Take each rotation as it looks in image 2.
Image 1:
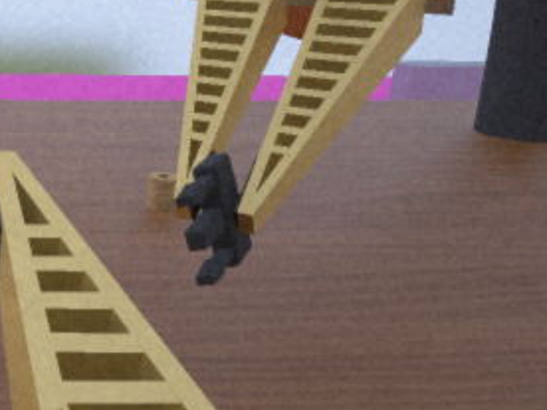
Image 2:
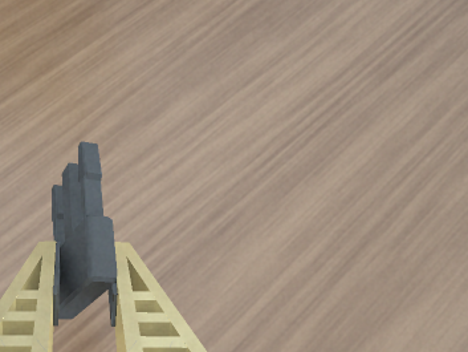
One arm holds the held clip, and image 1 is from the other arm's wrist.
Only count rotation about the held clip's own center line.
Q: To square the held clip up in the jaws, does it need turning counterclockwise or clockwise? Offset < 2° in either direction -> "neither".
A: Counterclockwise
